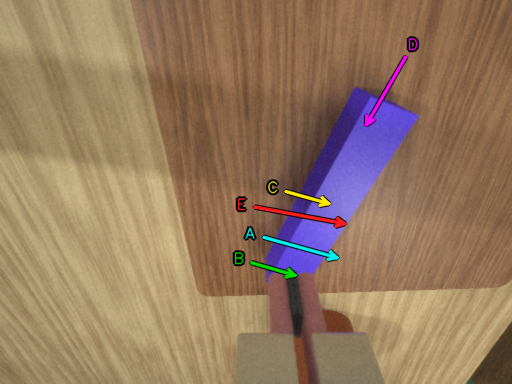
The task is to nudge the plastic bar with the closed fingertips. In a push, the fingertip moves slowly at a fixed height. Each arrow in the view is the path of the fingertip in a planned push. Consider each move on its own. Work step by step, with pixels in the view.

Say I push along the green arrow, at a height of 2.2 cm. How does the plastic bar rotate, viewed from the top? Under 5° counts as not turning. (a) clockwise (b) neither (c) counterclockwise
Center of mass: (324, 203)
Path: (251, 262) to (294, 275)
Looking along the push, its line passes 7.9 cm right of the center of mass.
Pushing on the right turns it counterclockwise.
Answer: c

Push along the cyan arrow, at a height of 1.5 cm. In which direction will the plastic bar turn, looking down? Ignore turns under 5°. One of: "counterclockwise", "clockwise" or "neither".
Center of mass: (324, 203)
Path: (263, 237) to (336, 257)
Looking along the push, its line passes 5.2 cm right of the center of mass.
Pushing on the right turns it counterclockwise.
Answer: counterclockwise

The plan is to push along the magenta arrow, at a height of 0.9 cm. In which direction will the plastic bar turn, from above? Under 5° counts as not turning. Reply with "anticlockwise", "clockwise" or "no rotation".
Center of mass: (324, 203)
Path: (405, 57) to (366, 124)
The line of the push goes through the center of mass.
That leaves almost no lever to turn it.
Answer: no rotation
